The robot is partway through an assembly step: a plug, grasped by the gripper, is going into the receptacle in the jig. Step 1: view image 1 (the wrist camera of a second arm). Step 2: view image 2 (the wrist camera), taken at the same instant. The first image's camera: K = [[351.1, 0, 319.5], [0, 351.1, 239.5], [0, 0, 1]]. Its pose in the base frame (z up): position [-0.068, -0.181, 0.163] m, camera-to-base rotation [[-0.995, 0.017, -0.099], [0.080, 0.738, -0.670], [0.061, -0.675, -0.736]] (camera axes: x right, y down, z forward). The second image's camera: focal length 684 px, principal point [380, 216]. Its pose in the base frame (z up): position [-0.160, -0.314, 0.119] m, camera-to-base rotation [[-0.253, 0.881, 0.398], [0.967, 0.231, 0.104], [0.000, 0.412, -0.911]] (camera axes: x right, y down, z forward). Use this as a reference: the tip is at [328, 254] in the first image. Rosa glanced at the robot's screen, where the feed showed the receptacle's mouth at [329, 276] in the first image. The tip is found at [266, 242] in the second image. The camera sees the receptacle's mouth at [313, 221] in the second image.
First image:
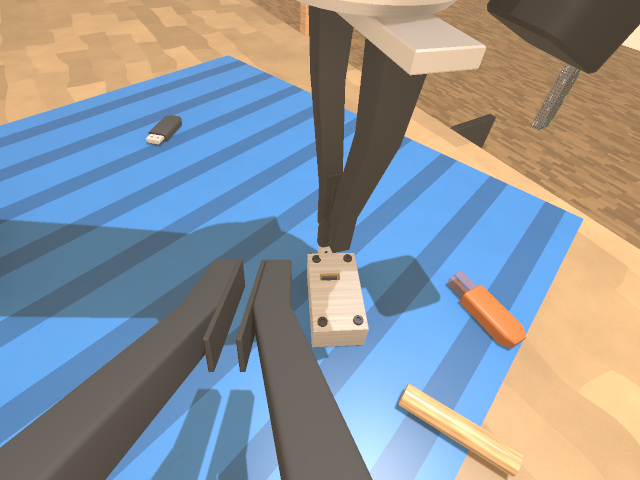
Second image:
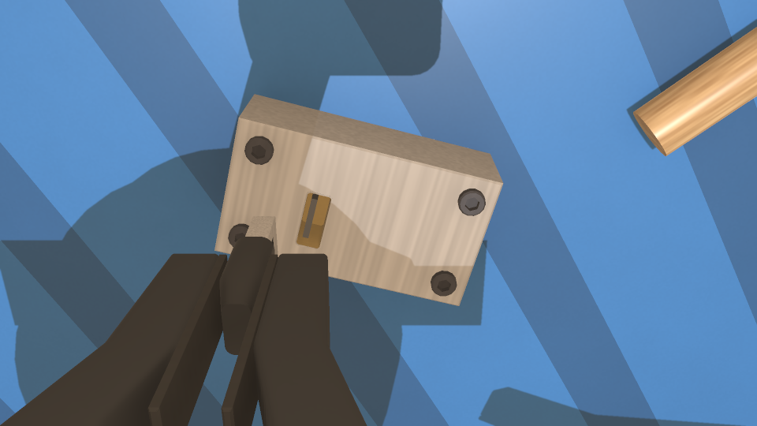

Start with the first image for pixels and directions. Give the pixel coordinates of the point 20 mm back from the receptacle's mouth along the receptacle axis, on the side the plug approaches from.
[332, 256]
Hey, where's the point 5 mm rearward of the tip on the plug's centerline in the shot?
[328, 249]
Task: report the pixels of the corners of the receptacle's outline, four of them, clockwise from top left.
[319, 273], [339, 273], [340, 280], [320, 280]
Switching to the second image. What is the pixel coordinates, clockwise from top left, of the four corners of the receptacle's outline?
[308, 192], [331, 197], [319, 249], [295, 243]
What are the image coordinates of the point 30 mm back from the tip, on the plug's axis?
[239, 325]
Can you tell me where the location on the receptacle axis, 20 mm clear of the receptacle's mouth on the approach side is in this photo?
[304, 264]
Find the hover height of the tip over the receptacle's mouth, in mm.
12 mm
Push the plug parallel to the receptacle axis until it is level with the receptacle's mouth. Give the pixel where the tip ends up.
[274, 217]
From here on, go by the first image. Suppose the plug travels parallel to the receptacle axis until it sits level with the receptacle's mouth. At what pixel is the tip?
[326, 266]
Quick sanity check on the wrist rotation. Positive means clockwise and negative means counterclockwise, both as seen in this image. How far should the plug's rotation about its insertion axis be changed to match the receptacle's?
15°
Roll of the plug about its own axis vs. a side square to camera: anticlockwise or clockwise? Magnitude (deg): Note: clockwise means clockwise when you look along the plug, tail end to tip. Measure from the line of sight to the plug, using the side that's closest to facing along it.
Anticlockwise, 26°
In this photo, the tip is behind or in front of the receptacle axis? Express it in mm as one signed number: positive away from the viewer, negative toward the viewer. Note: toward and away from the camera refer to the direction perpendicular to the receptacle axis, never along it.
8
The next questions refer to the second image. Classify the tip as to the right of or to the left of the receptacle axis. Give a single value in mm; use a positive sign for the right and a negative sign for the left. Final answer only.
-8
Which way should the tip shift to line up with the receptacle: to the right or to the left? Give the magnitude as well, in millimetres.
Right, 8 mm
